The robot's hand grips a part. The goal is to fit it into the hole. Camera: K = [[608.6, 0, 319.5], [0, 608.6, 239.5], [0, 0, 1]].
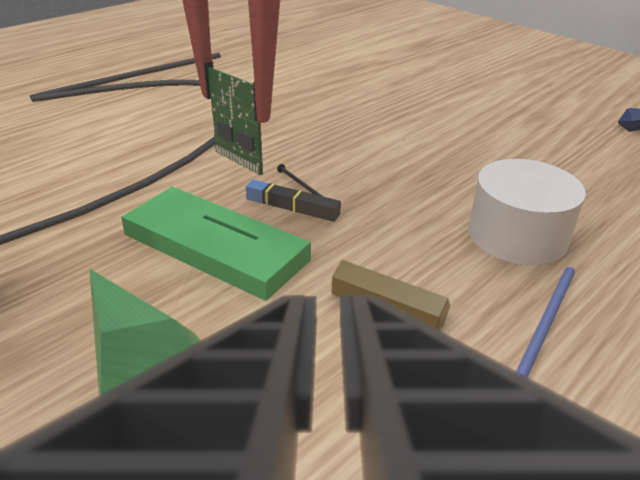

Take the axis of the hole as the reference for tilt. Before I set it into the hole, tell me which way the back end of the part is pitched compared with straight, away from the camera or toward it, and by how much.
Away from the camera by 3°
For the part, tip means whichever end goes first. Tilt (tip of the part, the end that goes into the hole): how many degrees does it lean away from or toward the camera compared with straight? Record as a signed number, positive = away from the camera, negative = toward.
-3°
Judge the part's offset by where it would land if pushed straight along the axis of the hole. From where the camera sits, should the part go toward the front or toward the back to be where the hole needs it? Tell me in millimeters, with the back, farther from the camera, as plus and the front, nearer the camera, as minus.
+4.6 mm
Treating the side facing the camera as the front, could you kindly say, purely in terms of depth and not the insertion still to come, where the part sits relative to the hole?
In front of it
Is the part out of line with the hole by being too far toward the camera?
Yes
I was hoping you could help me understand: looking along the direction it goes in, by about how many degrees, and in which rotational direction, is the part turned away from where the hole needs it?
14° clockwise
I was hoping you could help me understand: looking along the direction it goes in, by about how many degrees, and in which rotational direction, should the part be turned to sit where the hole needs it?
14° counterclockwise
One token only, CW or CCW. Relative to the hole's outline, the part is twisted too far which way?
CW
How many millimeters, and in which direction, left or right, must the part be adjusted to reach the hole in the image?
5.8 mm, left
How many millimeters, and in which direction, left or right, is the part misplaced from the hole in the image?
5.8 mm, right
